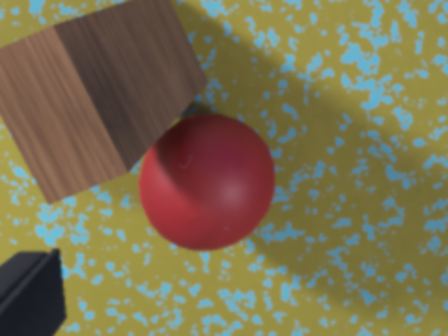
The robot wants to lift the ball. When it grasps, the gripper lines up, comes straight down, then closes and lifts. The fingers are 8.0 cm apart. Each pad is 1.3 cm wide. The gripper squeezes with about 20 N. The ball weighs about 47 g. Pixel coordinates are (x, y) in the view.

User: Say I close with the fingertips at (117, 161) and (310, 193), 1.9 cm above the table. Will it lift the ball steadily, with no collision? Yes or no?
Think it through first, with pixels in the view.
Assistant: Way in: clear.
The fingers overlap it by 3.4 cm from their tips.
Width at the pads: 5.2 cm
Once gripped, the pads press on it head-on.
Weight: about 47 g
Center of mass: (209, 180), 0.2 cm horizontally from the middle of where it's gripped
The pads can hold that.
Answer: Yes
